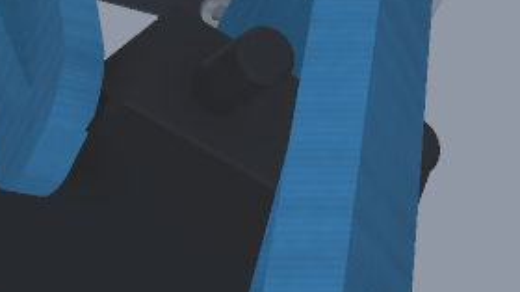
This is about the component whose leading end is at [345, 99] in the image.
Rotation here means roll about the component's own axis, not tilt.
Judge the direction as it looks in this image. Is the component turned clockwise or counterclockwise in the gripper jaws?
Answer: Clockwise
